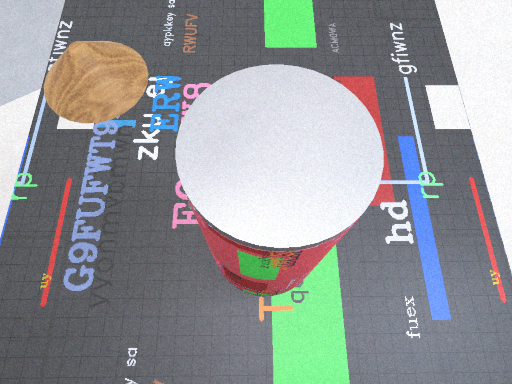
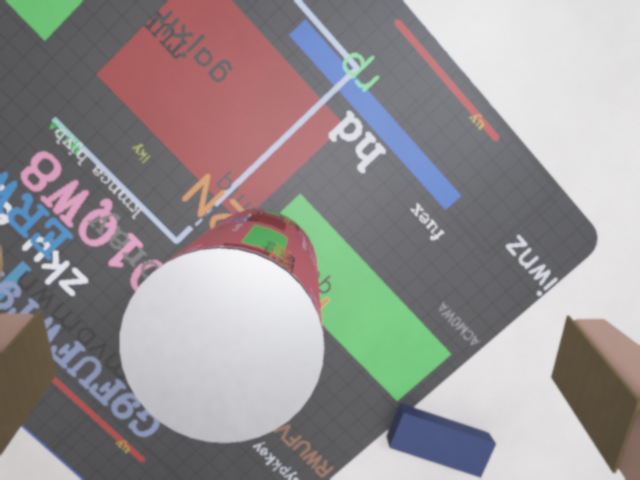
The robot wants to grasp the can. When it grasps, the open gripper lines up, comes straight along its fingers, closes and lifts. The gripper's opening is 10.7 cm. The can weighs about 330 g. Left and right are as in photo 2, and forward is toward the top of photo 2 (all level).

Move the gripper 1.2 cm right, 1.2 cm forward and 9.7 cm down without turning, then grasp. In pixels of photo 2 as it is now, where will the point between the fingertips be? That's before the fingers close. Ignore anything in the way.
(337, 226)

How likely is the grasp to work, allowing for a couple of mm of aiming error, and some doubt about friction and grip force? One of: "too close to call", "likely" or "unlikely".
unlikely
